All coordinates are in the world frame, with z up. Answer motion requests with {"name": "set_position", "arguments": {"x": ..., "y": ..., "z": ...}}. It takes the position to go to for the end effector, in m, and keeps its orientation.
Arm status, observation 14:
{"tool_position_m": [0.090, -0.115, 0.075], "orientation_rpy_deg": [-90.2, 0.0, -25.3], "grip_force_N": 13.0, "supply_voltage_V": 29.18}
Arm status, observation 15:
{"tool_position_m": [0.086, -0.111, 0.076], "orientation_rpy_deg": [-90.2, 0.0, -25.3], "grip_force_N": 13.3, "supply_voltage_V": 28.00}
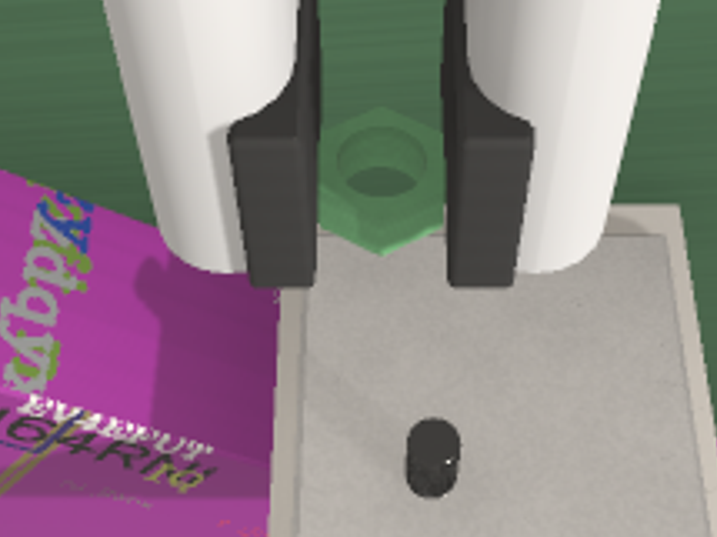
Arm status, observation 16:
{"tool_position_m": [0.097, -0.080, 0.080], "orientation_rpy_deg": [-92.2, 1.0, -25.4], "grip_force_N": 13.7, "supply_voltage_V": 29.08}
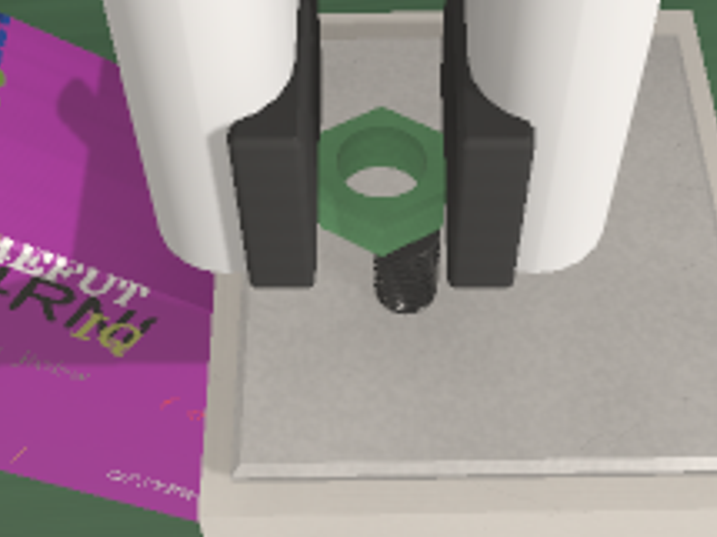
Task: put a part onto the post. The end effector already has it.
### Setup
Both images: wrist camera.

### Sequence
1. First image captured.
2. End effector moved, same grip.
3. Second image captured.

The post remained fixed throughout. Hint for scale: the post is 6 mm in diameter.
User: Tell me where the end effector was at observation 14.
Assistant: [0.090, -0.115, 0.075]

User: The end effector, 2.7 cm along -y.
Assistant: {"name": "set_position", "arguments": {"x": 0.097, "y": -0.107, "z": 0.080}}
